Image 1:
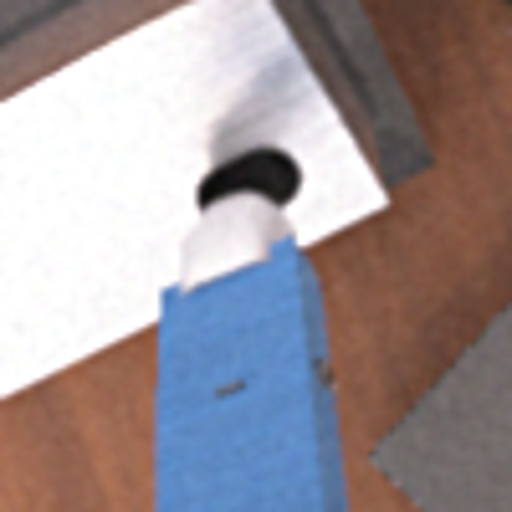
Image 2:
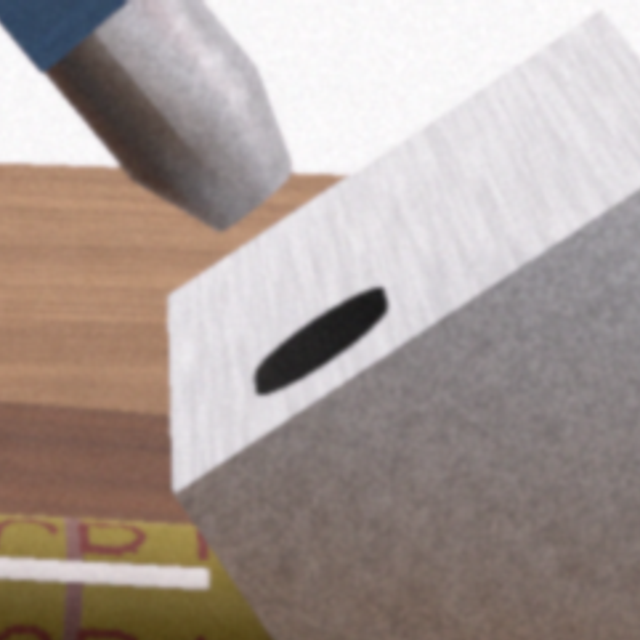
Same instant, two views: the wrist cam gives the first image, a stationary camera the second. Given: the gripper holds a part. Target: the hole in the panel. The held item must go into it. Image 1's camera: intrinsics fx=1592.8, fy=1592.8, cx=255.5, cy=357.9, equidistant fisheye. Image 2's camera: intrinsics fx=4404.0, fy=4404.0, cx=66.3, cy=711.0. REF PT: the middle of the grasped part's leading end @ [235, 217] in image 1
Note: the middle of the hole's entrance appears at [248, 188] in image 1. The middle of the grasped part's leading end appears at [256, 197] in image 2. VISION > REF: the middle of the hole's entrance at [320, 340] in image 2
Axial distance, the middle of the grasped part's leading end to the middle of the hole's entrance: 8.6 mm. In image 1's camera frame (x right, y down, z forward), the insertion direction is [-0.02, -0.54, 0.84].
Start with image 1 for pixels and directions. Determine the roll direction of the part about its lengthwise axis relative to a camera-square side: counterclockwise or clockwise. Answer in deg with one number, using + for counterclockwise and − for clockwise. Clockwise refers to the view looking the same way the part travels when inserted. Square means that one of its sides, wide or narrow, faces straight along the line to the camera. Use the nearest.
+22
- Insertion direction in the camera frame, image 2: [0.56, 0.80, 0.22]
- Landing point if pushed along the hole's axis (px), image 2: [340, 322]
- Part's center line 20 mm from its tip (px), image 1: [241, 323]
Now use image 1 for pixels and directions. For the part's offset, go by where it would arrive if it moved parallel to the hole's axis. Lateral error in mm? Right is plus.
-1.7 mm
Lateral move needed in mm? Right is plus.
1.7 mm
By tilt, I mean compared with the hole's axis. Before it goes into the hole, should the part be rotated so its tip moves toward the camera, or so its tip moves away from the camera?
It should be rotated so its tip moves away from the camera.
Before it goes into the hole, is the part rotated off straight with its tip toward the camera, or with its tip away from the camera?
It's rotated with its tip toward the camera.
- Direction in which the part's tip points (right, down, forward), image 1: [-0.04, -0.62, 0.78]
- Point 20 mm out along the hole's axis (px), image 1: [251, 271]
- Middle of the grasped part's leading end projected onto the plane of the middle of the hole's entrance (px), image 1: [234, 183]
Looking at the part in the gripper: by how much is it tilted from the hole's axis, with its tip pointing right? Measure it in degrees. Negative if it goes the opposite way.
-1
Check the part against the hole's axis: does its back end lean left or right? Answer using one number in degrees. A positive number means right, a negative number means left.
+1
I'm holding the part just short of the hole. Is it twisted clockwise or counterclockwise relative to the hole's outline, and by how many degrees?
Clockwise, 4 degrees.
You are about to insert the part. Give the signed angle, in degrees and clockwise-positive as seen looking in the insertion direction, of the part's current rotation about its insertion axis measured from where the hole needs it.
+4°
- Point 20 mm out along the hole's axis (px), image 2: [120, 43]
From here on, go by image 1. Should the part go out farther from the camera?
Yes
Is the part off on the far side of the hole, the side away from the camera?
No
